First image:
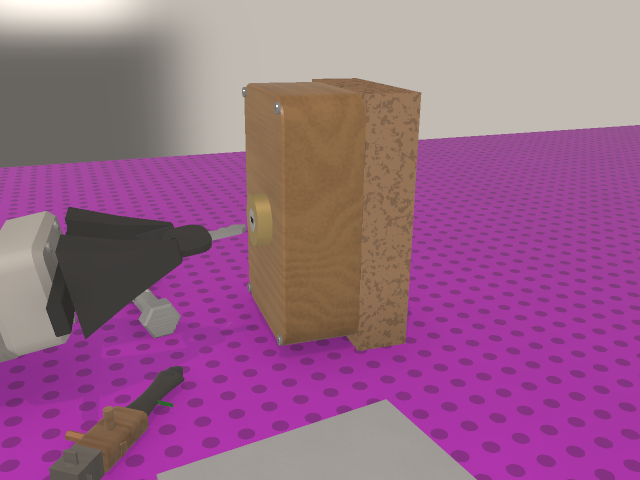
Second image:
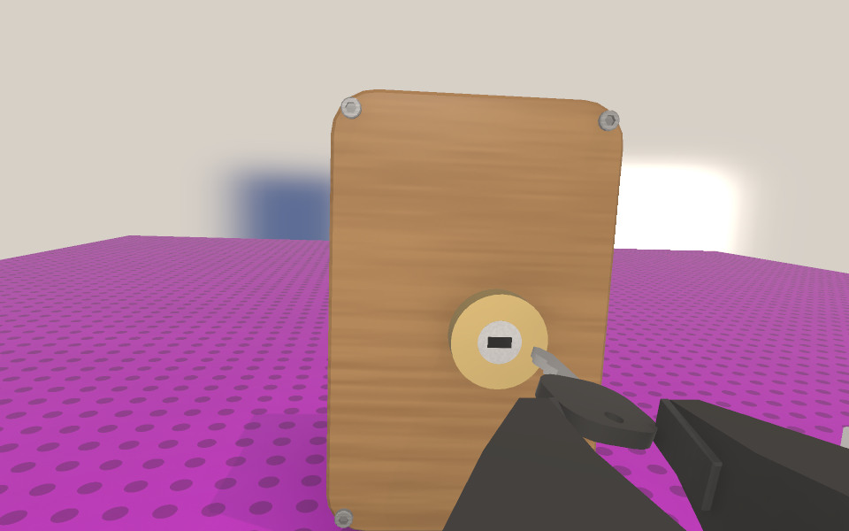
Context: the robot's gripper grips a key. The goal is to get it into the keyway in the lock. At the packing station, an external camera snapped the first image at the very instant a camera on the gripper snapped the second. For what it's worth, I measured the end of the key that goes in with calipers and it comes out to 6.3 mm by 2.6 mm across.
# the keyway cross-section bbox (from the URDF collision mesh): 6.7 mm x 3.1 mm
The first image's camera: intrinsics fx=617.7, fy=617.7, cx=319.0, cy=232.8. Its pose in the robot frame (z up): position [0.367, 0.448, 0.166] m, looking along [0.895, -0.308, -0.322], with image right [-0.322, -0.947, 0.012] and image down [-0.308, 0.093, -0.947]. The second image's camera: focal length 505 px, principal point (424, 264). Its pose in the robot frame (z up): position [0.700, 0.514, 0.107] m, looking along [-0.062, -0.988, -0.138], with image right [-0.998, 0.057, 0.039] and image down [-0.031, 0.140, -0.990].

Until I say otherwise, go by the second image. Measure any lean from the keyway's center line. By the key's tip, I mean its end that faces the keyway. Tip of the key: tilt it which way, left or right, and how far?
8° to the right
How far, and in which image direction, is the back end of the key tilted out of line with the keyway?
8° to the right
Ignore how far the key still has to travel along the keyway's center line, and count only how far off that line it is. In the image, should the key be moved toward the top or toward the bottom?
Top
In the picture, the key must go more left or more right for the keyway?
More left
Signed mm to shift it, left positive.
8.4 mm
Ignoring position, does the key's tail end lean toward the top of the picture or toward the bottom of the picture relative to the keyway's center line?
down
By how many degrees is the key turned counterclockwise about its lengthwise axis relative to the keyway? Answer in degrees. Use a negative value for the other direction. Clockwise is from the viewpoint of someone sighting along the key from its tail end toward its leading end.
-13
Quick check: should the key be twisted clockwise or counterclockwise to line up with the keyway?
counterclockwise
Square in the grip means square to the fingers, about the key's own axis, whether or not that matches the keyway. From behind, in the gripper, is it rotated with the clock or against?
with
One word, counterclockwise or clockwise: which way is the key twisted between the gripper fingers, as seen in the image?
clockwise
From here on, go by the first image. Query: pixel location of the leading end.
(245, 227)
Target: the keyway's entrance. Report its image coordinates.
(252, 220)
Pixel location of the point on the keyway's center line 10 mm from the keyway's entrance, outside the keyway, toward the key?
(233, 221)
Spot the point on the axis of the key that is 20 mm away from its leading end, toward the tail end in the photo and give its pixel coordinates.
(207, 235)
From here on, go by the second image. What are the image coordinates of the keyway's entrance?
(499, 342)
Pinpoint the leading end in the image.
(535, 351)
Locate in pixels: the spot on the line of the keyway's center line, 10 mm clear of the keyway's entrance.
(507, 354)
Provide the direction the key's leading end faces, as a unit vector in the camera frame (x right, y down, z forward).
[-0.19, -0.23, 0.95]
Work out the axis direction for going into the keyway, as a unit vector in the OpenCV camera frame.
[-0.06, -0.14, 0.99]
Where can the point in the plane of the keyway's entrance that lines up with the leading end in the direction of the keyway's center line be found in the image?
(529, 345)
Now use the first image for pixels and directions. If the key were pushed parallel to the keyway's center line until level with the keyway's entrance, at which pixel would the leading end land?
(255, 226)
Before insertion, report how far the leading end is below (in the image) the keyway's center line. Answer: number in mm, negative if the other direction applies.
+3.2
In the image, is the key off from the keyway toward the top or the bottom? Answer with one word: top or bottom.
bottom
